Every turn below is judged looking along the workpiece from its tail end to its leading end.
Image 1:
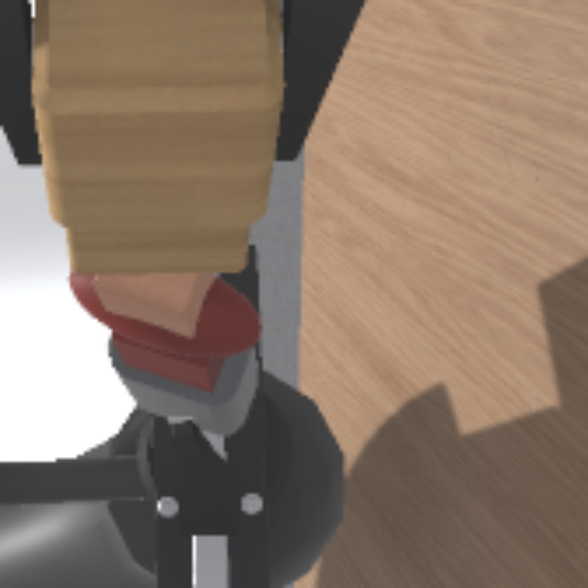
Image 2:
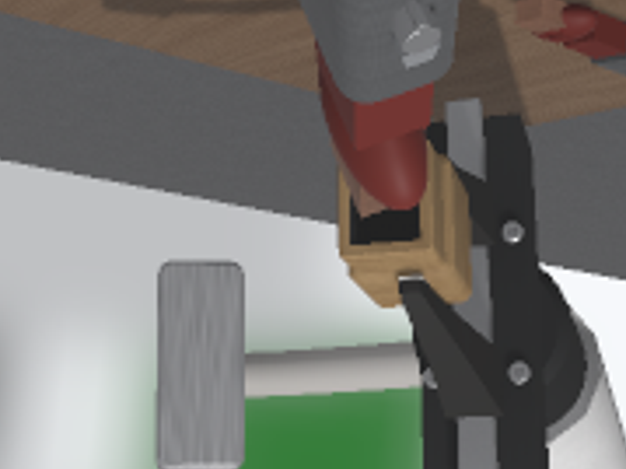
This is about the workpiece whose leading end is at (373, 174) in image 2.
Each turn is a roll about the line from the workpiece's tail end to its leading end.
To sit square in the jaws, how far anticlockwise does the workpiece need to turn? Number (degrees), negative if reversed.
-21
